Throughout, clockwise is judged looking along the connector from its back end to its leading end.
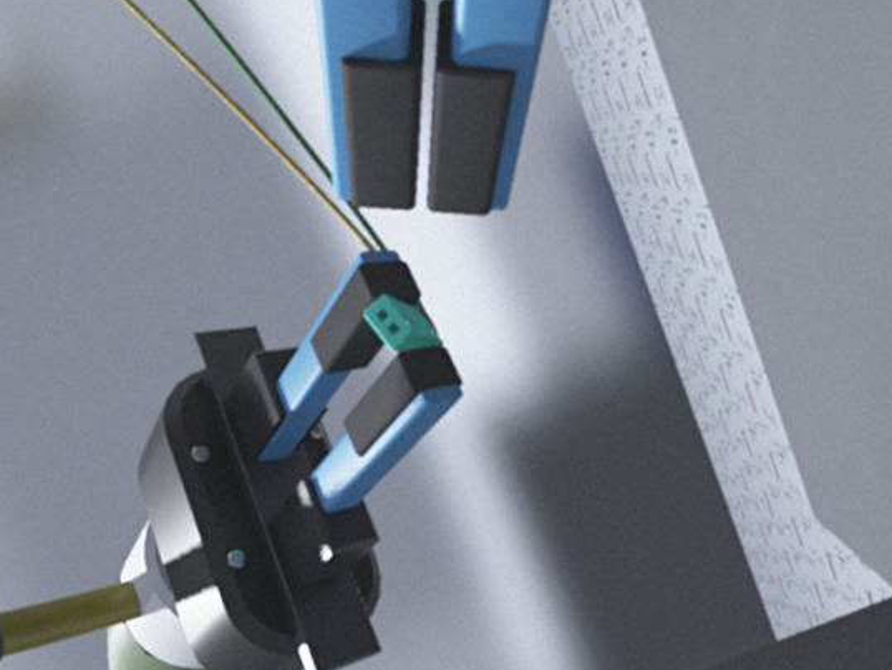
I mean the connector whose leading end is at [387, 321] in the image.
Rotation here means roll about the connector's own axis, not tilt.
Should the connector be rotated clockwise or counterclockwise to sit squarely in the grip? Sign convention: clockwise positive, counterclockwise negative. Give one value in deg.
-13

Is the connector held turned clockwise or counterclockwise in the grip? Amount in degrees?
13° clockwise
